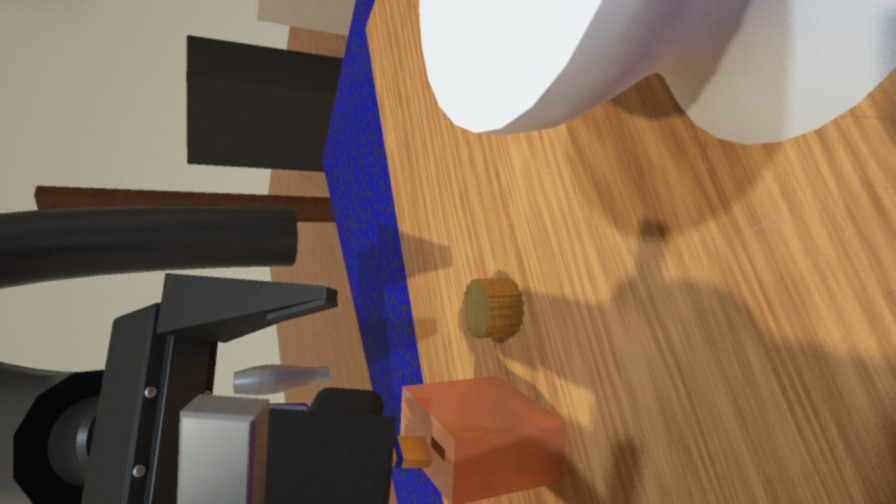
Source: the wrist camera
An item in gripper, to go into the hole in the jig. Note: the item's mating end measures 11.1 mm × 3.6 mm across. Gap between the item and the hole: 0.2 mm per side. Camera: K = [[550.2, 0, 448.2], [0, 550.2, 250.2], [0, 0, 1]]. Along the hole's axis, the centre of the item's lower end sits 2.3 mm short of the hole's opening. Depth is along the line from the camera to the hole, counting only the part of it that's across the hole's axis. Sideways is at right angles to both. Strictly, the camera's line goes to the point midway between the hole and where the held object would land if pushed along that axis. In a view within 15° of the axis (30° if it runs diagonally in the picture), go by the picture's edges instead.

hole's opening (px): [437, 448]
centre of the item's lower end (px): [427, 451]
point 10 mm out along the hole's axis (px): [410, 452]
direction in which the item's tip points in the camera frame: [0.92, 0.16, 0.37]
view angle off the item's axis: 69 degrees
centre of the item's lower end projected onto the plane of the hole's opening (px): [433, 450]
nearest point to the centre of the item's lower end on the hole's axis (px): [431, 449]
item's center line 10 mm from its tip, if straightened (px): [399, 456]

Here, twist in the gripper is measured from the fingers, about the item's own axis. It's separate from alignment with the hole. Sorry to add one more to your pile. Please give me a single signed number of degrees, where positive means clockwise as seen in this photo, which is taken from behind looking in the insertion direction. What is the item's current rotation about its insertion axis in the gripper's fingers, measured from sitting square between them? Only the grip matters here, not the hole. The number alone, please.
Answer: 17

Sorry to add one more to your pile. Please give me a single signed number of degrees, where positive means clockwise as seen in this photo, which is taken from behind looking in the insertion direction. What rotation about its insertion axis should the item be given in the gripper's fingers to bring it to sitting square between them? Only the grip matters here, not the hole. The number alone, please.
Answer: -17

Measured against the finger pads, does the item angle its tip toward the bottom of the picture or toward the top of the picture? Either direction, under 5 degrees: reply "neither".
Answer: down

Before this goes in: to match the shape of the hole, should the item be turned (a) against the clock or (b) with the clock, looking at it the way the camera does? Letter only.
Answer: a

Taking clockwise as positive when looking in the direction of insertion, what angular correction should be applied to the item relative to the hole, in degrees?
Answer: -17°

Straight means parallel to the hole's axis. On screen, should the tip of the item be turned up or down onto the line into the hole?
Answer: up

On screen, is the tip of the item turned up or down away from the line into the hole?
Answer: down

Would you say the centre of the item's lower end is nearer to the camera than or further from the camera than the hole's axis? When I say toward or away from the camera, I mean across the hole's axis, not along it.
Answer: further
